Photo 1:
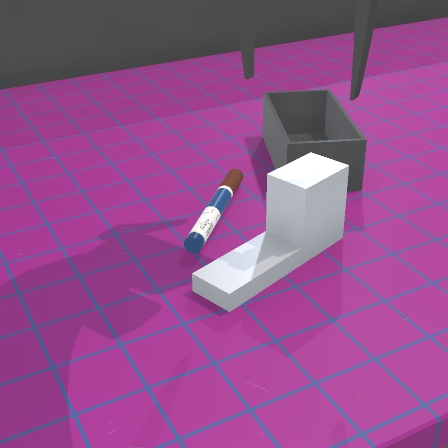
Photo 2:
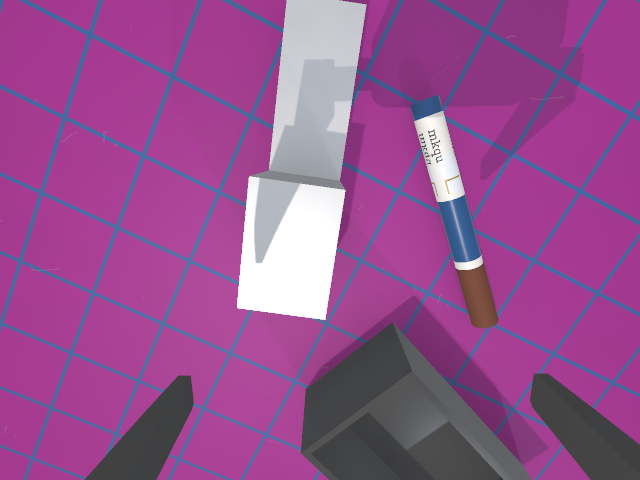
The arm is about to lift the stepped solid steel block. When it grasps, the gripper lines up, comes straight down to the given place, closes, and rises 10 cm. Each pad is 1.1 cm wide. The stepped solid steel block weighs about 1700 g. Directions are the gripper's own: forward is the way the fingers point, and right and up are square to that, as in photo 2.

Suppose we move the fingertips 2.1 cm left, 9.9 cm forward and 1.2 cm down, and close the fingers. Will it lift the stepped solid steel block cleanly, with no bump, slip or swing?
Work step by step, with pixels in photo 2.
Open fingertips: [220, 295] and [391, 293]
Their height above the table: 2.9 cm
Way in: clear.
The fingers overlap it by 4.0 cm from their tips.
They meet a corner or a slope.
That's too steep for friction to hold.
Answer: No.

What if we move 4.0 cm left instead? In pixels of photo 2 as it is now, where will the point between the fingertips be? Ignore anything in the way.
[219, 388]

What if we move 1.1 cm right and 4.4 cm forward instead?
[375, 318]

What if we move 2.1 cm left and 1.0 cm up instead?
[286, 356]

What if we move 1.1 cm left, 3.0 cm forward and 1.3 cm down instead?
[322, 369]

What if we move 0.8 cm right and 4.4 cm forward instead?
[368, 318]

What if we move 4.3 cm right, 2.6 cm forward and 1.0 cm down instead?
[473, 366]

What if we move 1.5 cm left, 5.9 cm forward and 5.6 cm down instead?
[316, 411]

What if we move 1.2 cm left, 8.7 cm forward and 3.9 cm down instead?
[322, 350]
